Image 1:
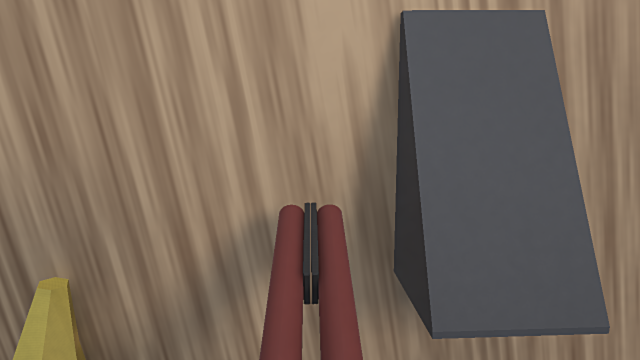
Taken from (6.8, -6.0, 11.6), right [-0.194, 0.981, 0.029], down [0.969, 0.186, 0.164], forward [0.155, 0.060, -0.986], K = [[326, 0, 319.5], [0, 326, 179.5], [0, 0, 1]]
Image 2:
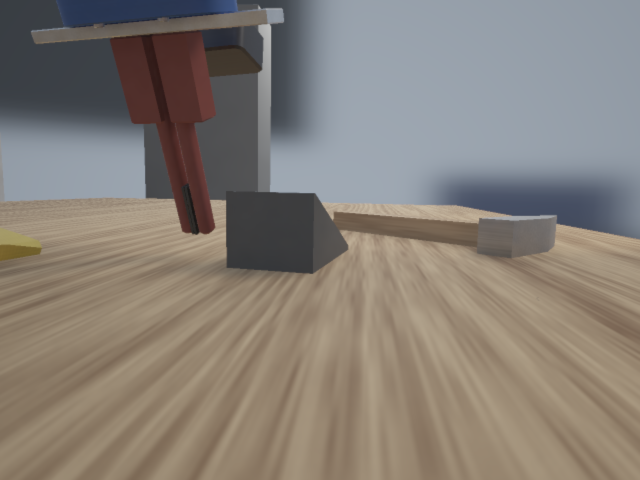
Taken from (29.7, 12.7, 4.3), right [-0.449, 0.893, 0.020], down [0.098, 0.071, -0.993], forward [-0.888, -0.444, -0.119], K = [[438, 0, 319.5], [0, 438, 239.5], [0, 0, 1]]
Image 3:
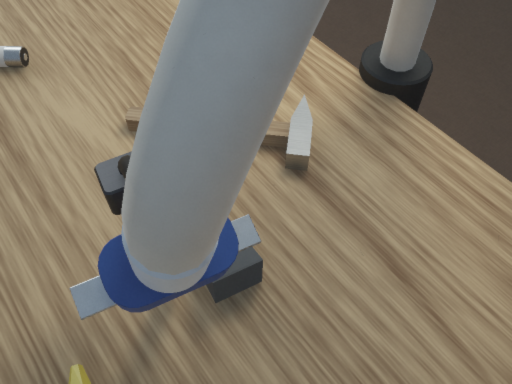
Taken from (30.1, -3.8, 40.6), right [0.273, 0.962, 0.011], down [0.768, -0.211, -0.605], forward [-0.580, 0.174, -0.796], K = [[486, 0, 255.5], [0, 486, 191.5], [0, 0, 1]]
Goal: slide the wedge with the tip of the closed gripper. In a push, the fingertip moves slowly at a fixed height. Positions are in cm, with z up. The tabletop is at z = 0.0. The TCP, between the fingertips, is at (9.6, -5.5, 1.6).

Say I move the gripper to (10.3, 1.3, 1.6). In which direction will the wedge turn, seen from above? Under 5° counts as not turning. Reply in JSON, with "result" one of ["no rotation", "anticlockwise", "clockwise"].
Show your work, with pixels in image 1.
The push goes from (310, 216) to (504, 273).
In image 1, it goes mostly right.
The center of mass is at (478, 193).
The push's line passes below the center of mass.
Pushing right, below the center of mass, turns it counterclockwise.
Answer: {"result": "anticlockwise"}

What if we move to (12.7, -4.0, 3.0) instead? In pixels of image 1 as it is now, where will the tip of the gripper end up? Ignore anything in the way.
(339, 339)

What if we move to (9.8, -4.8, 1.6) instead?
(330, 225)

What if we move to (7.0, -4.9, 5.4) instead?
(366, 145)

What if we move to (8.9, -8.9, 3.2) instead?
(183, 185)

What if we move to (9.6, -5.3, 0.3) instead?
(314, 207)
